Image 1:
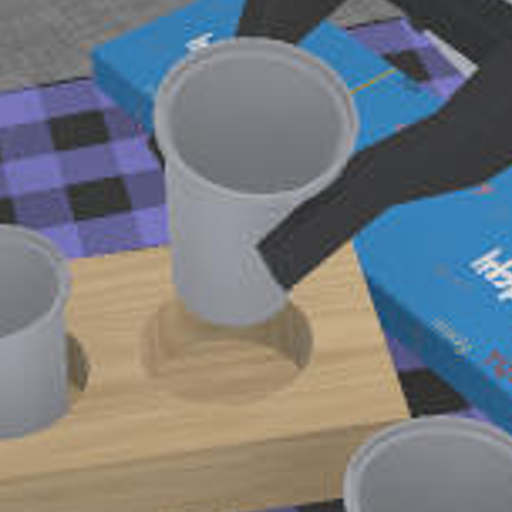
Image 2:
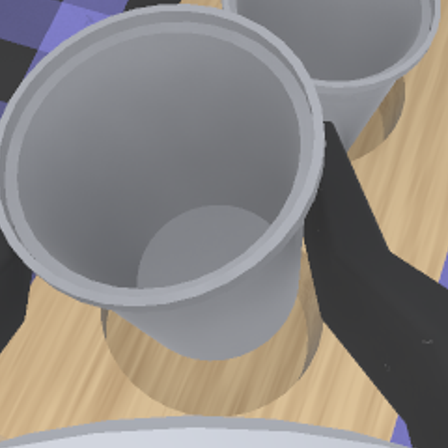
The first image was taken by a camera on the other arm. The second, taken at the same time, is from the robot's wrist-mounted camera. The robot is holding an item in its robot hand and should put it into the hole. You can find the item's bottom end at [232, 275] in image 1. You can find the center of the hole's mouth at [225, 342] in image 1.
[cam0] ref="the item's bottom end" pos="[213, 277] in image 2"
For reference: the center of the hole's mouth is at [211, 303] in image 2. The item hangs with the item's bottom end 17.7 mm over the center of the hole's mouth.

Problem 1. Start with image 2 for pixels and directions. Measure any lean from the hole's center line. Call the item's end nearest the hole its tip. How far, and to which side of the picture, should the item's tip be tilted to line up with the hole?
13° to the left
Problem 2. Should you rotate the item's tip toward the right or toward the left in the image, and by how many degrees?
Toward the left, 13°
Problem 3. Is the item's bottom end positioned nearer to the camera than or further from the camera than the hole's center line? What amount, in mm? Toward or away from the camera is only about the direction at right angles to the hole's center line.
1.9 mm nearer
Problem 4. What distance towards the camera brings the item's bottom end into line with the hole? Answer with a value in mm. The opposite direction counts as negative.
-1.9
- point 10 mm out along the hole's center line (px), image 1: [224, 306]
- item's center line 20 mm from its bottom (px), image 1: [243, 206]
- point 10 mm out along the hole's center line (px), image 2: [215, 284]
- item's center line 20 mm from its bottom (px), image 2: [188, 225]
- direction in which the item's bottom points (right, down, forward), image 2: [0.23, 0.42, 0.88]
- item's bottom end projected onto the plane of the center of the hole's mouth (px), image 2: [207, 313]
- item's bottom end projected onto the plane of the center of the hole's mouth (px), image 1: [233, 341]
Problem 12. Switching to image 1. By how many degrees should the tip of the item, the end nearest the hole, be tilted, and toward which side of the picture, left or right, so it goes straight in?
6° to the right
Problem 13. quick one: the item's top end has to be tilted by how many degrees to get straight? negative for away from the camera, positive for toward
-11°
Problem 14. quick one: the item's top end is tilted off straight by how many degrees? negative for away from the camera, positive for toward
+11°
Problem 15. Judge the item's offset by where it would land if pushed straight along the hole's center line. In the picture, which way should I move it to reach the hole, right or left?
left
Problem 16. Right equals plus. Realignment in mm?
-1.9 mm
